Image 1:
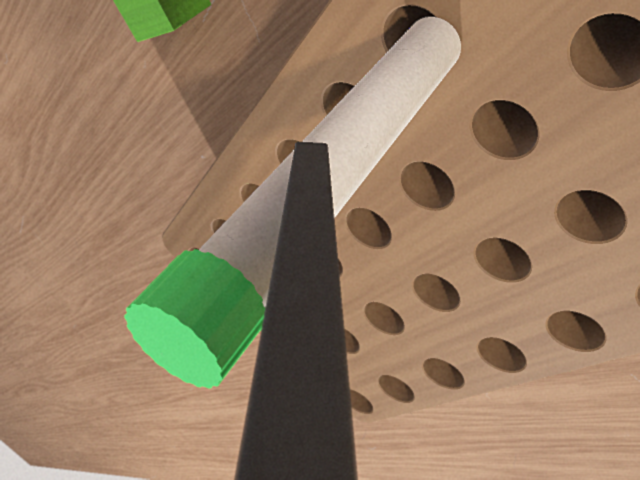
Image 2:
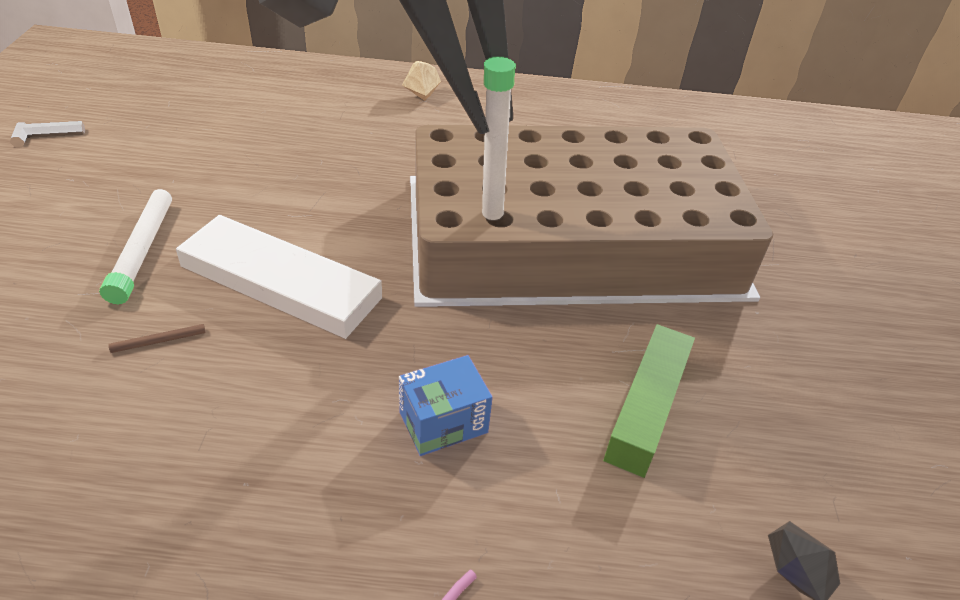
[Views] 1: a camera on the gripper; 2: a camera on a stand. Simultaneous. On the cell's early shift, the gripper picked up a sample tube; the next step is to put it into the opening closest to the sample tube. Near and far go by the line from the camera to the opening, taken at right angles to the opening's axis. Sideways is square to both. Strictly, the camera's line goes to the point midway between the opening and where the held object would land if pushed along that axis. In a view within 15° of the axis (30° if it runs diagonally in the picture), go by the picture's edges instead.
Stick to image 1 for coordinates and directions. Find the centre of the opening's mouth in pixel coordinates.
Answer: x=413, y=39

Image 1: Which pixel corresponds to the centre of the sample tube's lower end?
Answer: x=435, y=42

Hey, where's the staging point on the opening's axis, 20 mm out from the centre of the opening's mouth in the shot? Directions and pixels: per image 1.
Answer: x=373, y=82

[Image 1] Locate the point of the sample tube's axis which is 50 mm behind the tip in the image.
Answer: x=327, y=167

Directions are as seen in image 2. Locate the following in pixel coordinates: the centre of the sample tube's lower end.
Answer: x=492, y=213

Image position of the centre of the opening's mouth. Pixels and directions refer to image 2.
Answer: x=499, y=218

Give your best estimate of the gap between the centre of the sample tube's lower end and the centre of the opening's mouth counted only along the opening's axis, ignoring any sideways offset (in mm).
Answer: 0.4 mm

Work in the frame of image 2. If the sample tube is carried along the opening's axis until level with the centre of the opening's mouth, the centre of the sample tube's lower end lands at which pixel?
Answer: x=492, y=214

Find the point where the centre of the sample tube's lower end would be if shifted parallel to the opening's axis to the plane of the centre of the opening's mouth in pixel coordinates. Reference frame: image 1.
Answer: x=436, y=42

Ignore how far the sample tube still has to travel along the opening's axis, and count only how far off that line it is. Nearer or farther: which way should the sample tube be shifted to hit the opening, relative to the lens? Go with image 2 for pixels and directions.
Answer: Nearer

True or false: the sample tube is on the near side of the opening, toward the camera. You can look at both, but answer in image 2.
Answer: False

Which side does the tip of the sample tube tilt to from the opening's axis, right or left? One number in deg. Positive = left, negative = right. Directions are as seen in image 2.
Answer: -2

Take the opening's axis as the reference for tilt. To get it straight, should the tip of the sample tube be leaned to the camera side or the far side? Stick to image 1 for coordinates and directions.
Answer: Lean it 2° to the camera side.
